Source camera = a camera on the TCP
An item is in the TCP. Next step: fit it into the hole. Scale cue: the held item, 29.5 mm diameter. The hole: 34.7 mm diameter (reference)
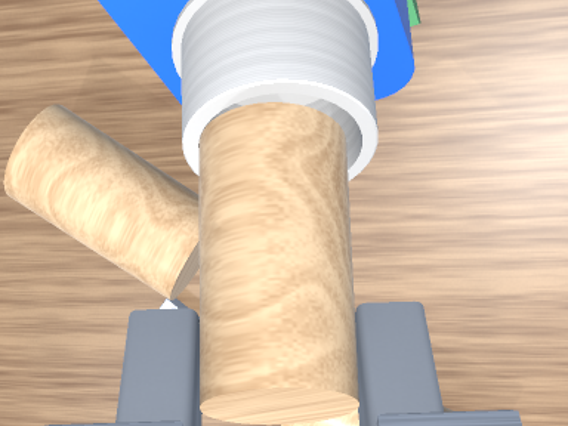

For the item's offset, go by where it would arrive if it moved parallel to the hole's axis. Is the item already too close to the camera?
Yes
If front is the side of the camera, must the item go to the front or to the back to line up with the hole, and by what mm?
To the back, 7.5 mm.
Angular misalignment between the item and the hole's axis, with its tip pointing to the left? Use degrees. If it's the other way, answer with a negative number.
-1
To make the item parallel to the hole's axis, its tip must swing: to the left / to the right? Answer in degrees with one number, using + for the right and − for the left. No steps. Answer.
-1
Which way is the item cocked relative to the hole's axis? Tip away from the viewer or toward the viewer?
toward
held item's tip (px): (273, 147)
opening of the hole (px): (280, 148)
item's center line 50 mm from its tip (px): (279, 388)
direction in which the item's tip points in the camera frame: [-0.03, -0.97, 0.22]
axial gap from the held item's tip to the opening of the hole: 4.8 mm
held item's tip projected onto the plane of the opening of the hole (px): (271, 126)
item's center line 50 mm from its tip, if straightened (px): (285, 383)
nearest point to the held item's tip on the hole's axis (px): (281, 168)
